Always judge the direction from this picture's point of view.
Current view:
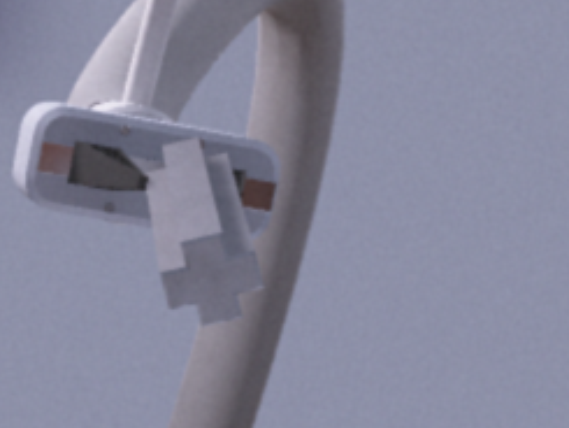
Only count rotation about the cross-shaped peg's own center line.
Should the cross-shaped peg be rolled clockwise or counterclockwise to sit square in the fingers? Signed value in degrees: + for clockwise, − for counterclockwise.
27

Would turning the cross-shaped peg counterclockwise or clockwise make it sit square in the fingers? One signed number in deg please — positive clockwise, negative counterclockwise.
27
